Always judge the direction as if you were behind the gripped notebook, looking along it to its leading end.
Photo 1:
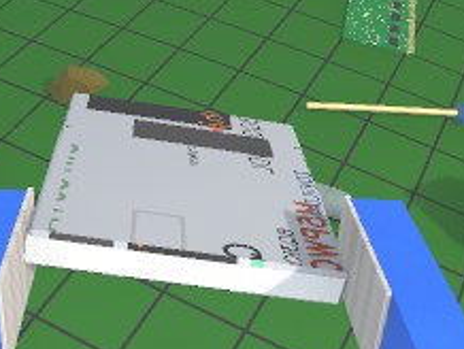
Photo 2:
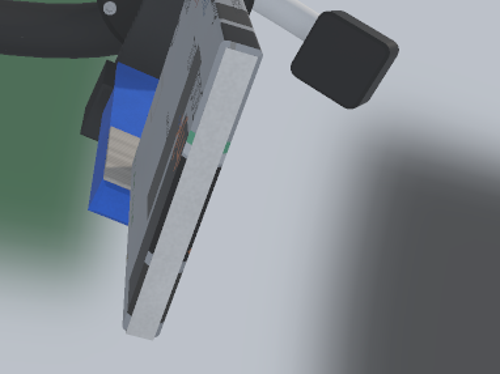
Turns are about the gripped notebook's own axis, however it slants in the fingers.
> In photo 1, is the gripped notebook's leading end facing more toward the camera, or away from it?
away
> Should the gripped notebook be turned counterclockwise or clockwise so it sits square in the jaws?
counterclockwise
